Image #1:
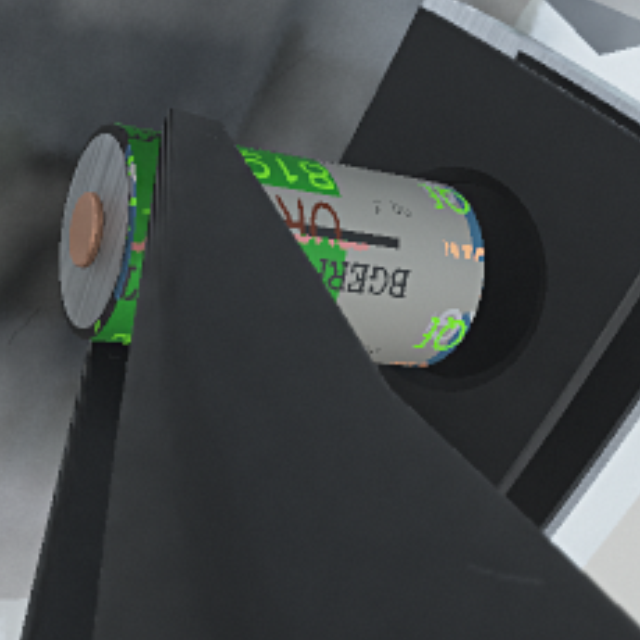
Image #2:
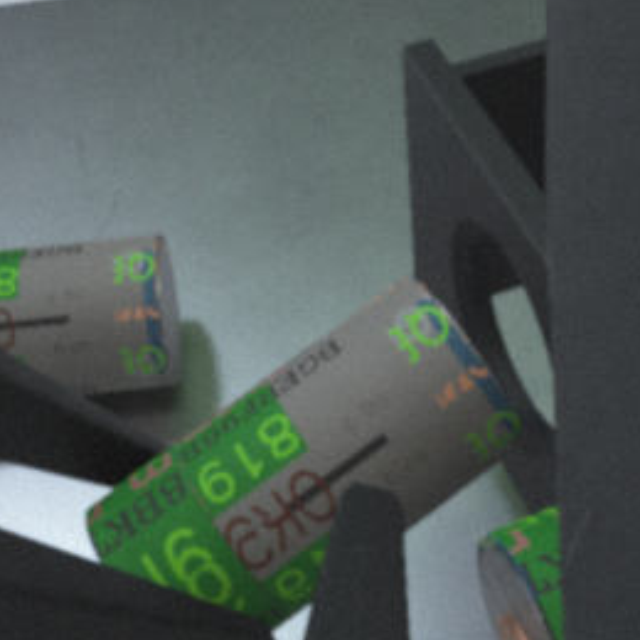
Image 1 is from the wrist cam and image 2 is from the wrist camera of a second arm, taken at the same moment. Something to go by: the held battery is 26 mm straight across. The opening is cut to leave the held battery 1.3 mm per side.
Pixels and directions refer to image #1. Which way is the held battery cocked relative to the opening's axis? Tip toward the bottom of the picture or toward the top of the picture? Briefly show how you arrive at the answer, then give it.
Tip at (425, 274)
50 mm back along its center line: (91, 230)
If it were straight, that would be at (170, 260)
The difference has a component of 27.1 px toward the top of the picture
At about 8.97 px/mm, that's 27.1 / 8.97 = 3.0 mm
Its back end leans asin(3.0 / 50) = 3° that way, so its tip points toward the bottom of the picture
So: down

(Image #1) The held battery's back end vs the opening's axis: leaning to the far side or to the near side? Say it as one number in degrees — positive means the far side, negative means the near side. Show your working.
If it were straight, the held battery would be seen about 32° from end-on
It's seen about 52° from end-on
Its back end leans 52 - 32 = 20° to the far side, so its tip points to the near side
So: 20

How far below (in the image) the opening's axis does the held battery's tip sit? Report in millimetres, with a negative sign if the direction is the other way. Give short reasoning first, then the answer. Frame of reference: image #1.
Tip at (425, 274), opening at (445, 279)
Gap along the axis ≈ 4.4 mm
Pushed straight in, it lands at (441, 275)
Its miss has a component of 3.3 px toward the top of the picture
Scale that way ≈ 6.94 px/mm
Offset = 3.3 / 6.94 = 0.5 mm
So: -0.5

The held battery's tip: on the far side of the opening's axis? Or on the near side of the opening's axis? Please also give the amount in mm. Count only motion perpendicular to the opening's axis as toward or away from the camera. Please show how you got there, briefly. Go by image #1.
Image #1: tip at (425, 274), opening at (445, 279)
Image #2: tip at (470, 355), opening at (501, 339)
Let g be the gap along the axis, d the offset away from image #1's camera, and s the offset downward in image #1
s ≈ -0.5 mm
In image #1 it looks 2.9 mm out along the axis: 0.51 g + 0.86 d = 2.9
In image #2 it looks 4.4 mm out along the axis: 0.96 g + 0.1 d - 0.26 s = 4.4
Solving: g = 4.4 mm, d = 0.8 mm
So: far side, 0.8 mm
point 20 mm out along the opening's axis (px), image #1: (367, 274)
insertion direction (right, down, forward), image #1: [0.74, 0.05, 0.67]
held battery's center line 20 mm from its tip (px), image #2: (343, 449)
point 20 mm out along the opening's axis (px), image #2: (355, 390)
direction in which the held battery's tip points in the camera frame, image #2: [0.80, -0.59, 0.10]
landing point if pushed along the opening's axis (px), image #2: (501, 344)
